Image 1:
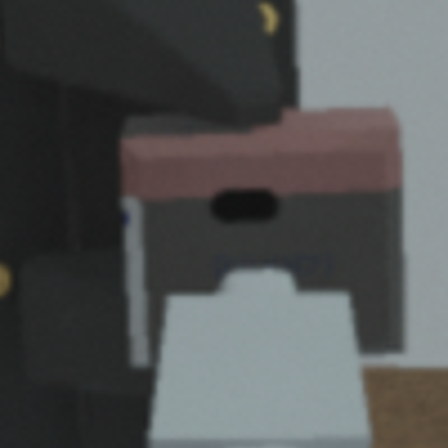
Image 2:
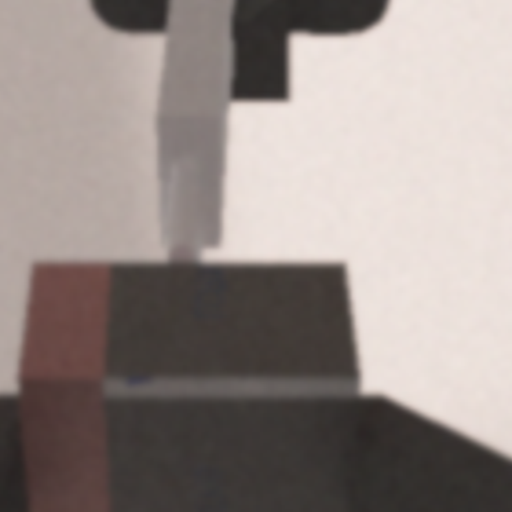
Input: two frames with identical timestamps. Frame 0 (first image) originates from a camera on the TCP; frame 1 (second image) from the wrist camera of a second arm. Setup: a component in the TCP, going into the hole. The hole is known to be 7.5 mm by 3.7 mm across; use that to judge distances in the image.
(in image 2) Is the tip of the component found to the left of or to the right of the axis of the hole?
right
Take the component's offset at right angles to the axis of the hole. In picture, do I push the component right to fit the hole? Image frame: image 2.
No
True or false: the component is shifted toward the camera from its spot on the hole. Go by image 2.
False
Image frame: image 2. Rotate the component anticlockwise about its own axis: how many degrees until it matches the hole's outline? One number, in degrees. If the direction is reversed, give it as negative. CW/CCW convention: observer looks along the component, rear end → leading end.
1
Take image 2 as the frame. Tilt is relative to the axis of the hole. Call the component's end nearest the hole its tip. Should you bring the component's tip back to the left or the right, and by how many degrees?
The right, 3°
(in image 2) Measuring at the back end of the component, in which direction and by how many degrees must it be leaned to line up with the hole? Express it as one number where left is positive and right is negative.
+3°
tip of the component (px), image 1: [258, 282]
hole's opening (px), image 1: [244, 206]
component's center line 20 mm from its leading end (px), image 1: [259, 349]
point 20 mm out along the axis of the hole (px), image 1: [245, 250]
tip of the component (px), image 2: [182, 267]
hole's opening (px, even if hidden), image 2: [129, 365]
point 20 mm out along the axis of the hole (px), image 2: [136, 228]
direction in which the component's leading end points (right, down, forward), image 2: [-0.05, 0.51, -0.86]
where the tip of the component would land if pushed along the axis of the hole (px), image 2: [181, 374]
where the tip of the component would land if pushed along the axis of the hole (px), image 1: [256, 246]
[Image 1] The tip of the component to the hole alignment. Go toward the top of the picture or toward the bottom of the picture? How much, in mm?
4.5 mm up
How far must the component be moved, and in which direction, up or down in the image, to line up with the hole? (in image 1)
4.5 mm up
